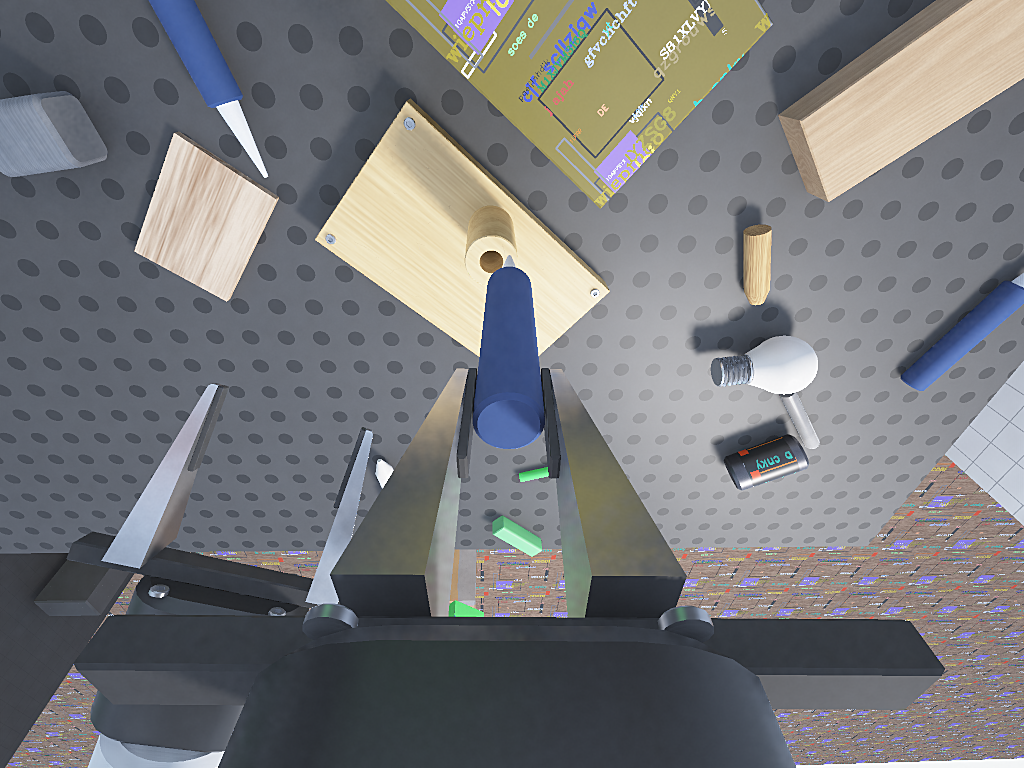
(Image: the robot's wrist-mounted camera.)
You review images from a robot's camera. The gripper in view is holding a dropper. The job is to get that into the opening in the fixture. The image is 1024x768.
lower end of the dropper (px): (509, 257)
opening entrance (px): (491, 262)
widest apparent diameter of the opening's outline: 24 px
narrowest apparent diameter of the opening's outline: 23 px
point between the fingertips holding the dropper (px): (508, 377)
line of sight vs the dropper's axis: 19°
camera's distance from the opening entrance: 18.7 cm
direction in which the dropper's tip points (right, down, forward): [0.01, -0.55, 0.83]
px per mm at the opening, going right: 2.5
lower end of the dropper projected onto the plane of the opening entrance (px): (508, 248)
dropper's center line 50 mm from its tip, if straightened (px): (515, 324)

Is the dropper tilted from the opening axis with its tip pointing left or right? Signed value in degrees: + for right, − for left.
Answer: +2

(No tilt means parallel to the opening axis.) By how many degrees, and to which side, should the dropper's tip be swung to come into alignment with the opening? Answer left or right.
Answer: 2 degrees, left

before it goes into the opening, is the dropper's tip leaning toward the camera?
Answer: no

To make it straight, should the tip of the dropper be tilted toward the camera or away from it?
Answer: The tip should be tilted 3° toward the camera.

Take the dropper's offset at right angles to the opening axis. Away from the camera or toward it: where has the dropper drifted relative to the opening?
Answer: Toward it

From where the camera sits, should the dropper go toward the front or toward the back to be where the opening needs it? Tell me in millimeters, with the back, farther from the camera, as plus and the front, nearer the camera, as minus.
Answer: +5 mm

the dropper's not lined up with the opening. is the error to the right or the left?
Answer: to the right

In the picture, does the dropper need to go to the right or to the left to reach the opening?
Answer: It needs to go to the left.
